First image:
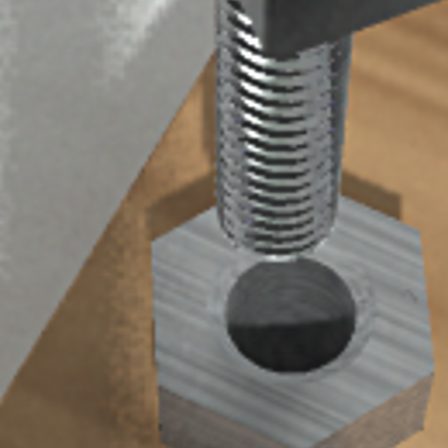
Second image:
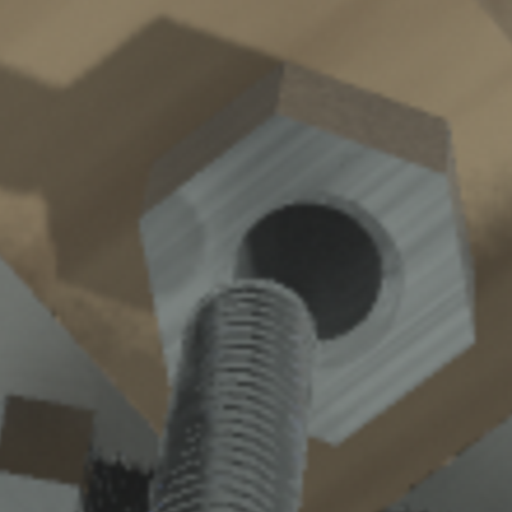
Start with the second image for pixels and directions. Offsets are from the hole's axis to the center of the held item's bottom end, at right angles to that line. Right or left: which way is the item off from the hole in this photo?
It's off to the left.

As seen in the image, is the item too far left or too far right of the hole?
Too far left
